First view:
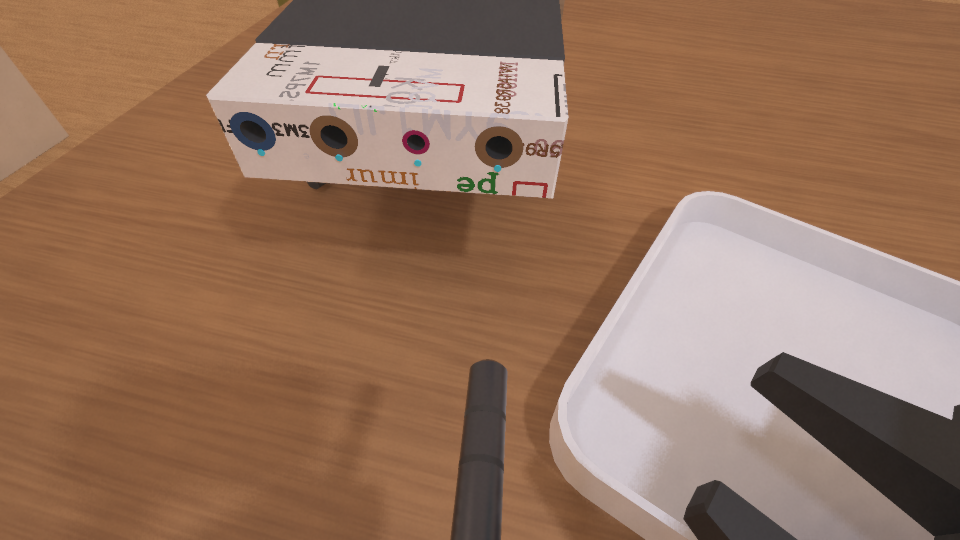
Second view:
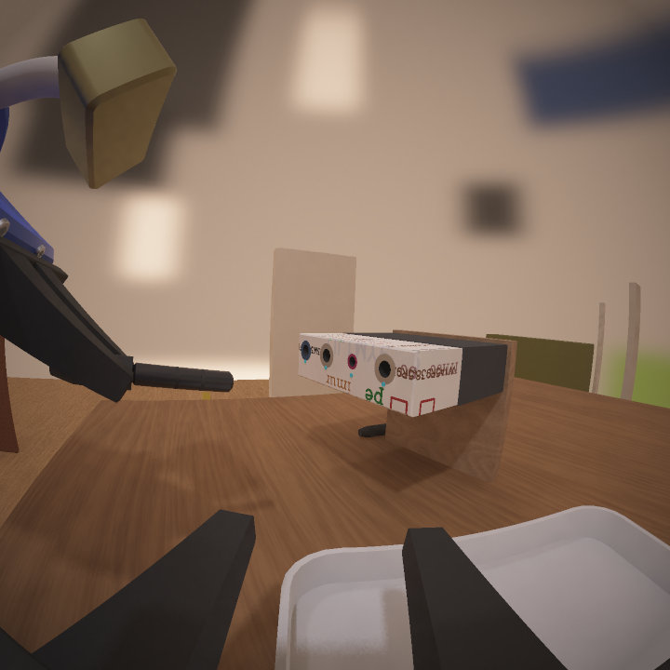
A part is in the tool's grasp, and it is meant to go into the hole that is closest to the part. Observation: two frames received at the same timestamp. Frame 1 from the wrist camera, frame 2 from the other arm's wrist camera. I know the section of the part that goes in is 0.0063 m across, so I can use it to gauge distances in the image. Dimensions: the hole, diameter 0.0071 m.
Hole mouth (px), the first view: (498, 147)
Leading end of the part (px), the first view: (488, 367)
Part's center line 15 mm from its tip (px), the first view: (482, 454)
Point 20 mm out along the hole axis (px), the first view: (494, 197)
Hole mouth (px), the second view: (384, 369)
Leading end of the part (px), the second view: (231, 382)
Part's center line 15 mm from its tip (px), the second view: (182, 378)
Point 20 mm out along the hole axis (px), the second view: (345, 372)
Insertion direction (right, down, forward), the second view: [0.82, 0.00, 0.57]
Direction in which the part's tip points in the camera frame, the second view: [0.81, 0.12, 0.57]
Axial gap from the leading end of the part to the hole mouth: 64 mm
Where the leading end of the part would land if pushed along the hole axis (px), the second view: (387, 369)
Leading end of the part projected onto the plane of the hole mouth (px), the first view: (505, 148)
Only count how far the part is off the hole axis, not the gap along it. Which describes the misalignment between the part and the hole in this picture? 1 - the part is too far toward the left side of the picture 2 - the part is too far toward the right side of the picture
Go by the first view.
2
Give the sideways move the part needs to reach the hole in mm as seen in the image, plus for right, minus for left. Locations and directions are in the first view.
-2 mm
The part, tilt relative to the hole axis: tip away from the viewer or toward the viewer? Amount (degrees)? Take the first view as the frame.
7.0° away
